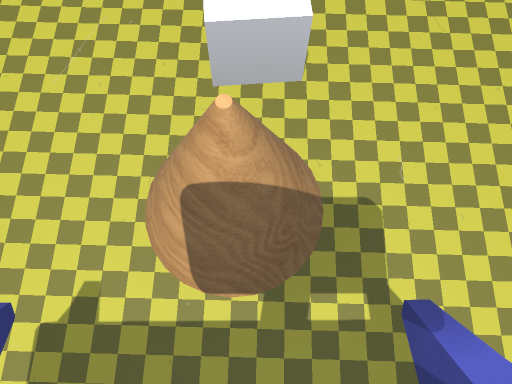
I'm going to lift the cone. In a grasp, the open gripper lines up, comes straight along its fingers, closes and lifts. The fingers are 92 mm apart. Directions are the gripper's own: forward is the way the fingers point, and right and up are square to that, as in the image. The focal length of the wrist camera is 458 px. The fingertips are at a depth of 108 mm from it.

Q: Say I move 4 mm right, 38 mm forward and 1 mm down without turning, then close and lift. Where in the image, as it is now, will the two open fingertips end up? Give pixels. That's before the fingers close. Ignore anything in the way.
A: (83, 224) and (379, 223)

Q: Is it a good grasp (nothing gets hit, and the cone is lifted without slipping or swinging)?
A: No.

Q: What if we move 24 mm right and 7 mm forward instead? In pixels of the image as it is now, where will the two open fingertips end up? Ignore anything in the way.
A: (122, 288) and (488, 285)

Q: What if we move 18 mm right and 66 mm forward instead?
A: (145, 182) and (398, 181)

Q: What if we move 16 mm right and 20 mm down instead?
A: (95, 369) and (451, 366)

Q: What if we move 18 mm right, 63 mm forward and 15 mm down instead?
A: (149, 220) and (395, 219)
